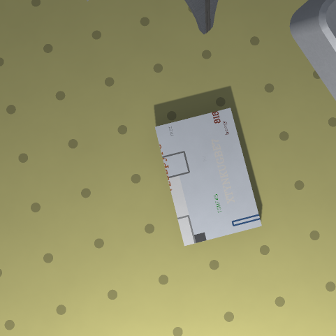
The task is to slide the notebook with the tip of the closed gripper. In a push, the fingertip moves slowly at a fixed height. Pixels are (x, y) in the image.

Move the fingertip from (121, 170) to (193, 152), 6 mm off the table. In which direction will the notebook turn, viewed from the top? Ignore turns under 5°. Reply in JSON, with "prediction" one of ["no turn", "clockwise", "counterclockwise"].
{"prediction": "clockwise"}

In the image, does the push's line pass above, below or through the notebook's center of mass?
Above it

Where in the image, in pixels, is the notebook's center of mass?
(207, 176)

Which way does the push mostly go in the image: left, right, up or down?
right
